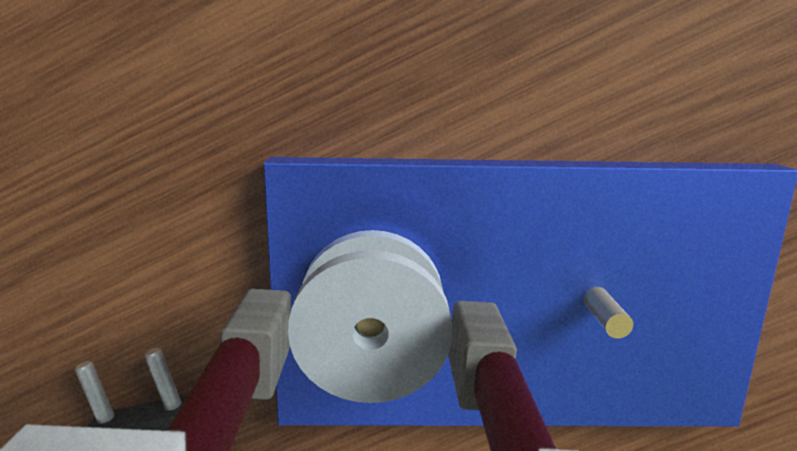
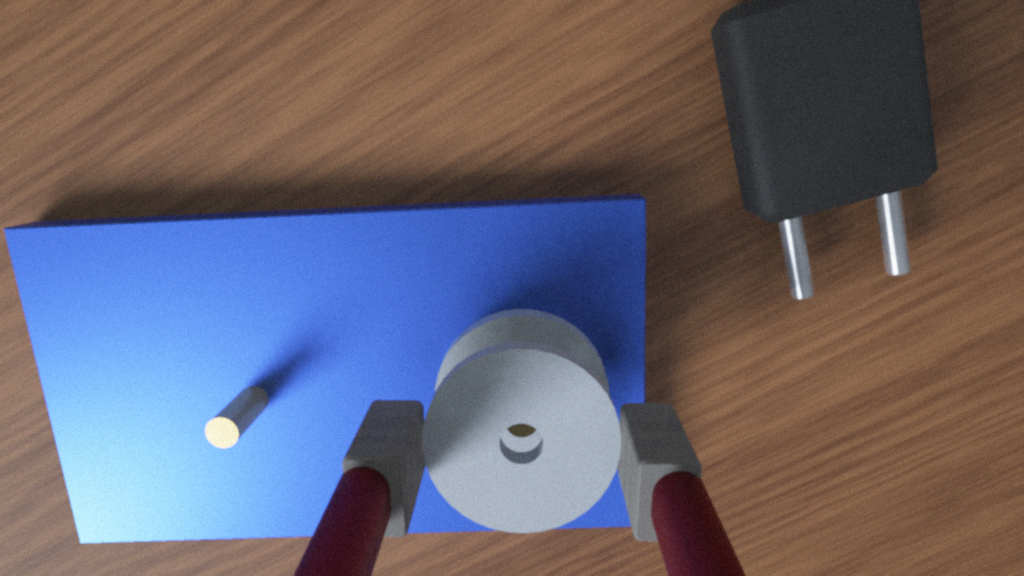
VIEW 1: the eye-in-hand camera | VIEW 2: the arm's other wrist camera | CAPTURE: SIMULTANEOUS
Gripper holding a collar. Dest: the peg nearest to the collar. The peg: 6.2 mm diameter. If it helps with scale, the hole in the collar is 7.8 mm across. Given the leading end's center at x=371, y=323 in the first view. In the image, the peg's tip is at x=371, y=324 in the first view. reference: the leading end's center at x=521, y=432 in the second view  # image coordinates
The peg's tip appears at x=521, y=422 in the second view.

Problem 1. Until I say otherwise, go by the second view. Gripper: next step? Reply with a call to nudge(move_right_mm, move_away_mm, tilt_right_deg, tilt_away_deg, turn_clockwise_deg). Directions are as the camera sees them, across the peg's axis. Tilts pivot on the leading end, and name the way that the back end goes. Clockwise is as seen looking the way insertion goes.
nudge(0.0, -1.2, 0, 2, 0)
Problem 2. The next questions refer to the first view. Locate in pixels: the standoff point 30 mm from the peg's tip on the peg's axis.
x=366, y=404
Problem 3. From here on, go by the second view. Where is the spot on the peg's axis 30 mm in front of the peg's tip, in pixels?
x=520, y=517
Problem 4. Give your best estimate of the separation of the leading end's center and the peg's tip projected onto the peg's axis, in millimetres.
1.8
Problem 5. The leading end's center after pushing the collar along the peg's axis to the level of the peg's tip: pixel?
x=521, y=428
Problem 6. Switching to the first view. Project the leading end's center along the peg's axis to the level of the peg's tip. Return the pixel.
x=371, y=319
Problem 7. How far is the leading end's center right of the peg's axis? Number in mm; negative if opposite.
0.0
